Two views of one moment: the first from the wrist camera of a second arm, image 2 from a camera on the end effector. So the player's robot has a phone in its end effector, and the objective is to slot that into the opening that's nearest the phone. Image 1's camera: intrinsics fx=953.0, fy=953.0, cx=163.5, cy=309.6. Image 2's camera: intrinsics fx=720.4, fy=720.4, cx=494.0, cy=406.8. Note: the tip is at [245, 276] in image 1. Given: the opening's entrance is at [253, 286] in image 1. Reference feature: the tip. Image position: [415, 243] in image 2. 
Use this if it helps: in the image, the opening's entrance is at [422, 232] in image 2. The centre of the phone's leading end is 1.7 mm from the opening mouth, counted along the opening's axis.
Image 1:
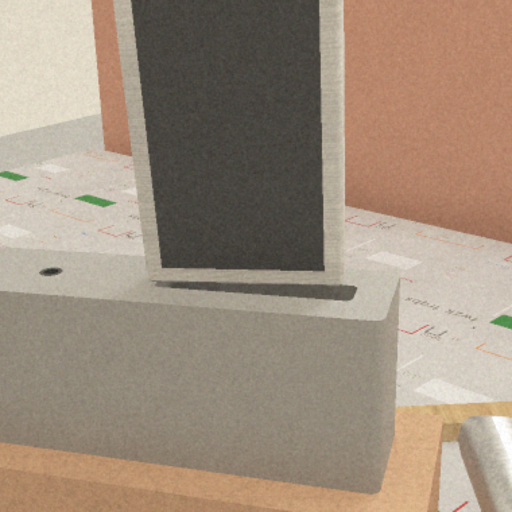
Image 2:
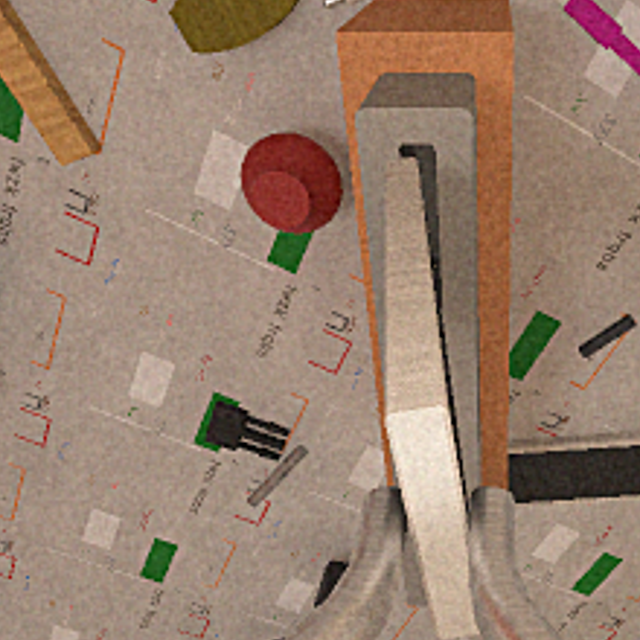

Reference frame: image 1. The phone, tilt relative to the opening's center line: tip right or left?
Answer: Right

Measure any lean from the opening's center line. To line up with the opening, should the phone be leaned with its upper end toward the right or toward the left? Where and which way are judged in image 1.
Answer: Its upper end should be leaned toward the right.

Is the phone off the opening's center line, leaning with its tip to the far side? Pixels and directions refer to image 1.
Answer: Yes

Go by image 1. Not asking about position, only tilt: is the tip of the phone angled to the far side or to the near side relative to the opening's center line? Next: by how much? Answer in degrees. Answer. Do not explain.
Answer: Far side, 6.9°

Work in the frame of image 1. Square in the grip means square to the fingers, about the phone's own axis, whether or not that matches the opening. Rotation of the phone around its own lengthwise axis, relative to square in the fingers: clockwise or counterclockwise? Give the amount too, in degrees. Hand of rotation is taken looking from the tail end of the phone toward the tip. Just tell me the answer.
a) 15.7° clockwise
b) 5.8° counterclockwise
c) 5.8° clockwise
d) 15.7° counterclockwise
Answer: b

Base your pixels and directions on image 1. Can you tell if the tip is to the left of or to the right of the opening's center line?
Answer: Left

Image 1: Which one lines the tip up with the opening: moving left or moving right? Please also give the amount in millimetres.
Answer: Right, 2.4 mm

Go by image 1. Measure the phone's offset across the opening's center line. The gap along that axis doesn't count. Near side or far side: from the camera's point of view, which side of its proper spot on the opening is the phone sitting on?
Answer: Far side

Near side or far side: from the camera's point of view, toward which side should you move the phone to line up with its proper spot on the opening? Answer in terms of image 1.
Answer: Near side

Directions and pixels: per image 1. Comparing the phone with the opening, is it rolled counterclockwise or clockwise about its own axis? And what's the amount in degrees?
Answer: Counterclockwise, 5.8°
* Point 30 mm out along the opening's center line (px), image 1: [251, 182]
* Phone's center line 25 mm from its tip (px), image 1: [239, 195]
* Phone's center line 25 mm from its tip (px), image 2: [418, 276]
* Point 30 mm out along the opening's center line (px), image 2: [413, 271]
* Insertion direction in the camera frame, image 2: [0.00, -0.58, 0.82]
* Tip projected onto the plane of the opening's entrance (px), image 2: [415, 241]
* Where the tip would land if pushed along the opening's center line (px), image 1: [245, 282]
